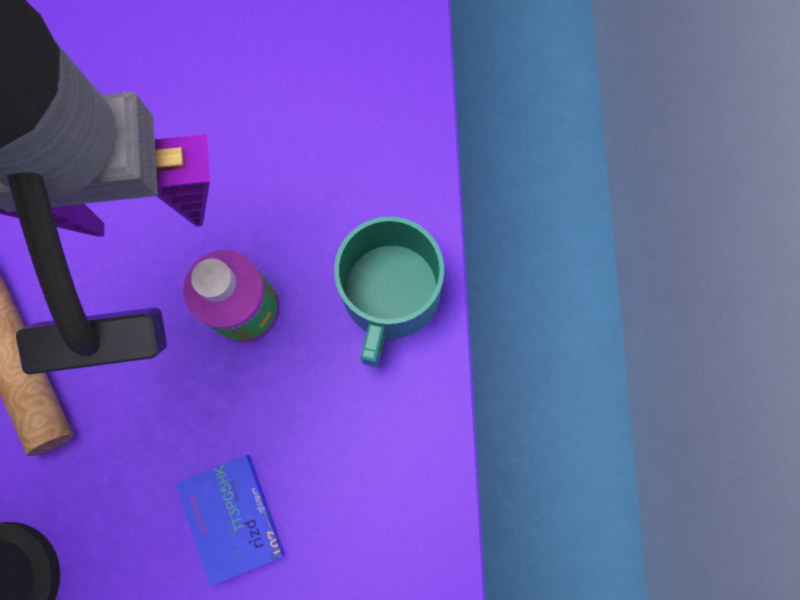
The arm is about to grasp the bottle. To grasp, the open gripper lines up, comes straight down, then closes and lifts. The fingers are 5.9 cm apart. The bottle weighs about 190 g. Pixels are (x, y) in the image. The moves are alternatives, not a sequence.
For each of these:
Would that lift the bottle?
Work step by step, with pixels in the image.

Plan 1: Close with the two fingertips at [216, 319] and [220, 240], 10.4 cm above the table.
Way in: clear.
The fingers overlap it by 1.9 cm from their tips.
Width at the pads: 2.8 cm
Once gripped, the pads press on it head-on.
Weight: about 190 g
Center of mass: [232, 297], 0.1 cm horizontally from the middle of where it's gripped
The pads can hold that.
Answer: Yes

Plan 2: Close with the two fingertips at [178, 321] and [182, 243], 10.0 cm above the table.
Way in: clear.
Between the pads: nothing. They close 0.7 cm to the side of it.
Answer: No

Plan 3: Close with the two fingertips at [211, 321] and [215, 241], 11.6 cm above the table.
Way in: clear.
The fingers overlap it by 0.8 cm from their tips.
Width at the pads: 2.7 cm
Once gripped, the pads press on it head-on.
Weight: about 190 g
Center of mass: [232, 297], 0.0 cm horizontally from the middle of where it's gripped
The pads can hold that.
Answer: Yes
